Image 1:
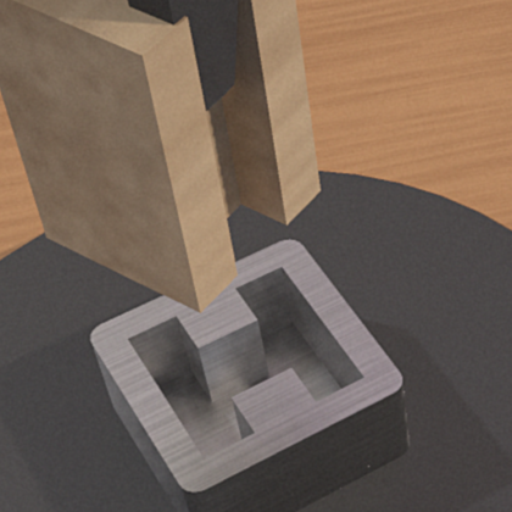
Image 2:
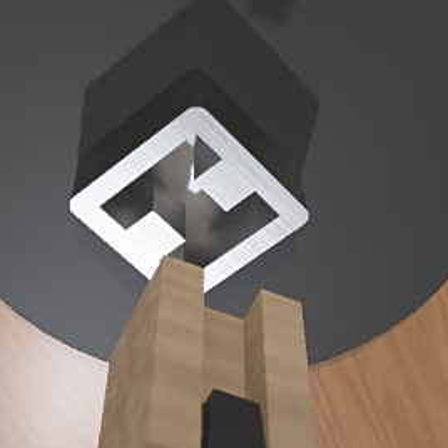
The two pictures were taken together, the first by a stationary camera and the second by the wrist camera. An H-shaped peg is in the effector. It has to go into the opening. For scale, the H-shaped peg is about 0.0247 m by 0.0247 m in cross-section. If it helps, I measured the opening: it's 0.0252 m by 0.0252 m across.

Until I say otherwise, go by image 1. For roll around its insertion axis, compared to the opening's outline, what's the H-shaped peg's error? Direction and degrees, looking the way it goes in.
Counterclockwise 26°
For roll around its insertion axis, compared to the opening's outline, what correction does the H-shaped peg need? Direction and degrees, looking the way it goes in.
Clockwise 26°
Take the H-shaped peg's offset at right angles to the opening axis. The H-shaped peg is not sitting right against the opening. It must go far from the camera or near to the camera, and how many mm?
Far from the camera, by 1 mm.
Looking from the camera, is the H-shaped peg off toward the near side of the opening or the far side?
Near side
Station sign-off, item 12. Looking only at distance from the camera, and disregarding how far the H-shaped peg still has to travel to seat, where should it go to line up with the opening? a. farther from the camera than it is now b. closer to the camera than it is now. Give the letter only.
a
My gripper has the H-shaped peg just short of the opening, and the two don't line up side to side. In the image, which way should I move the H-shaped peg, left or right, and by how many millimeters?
Right, 3 mm
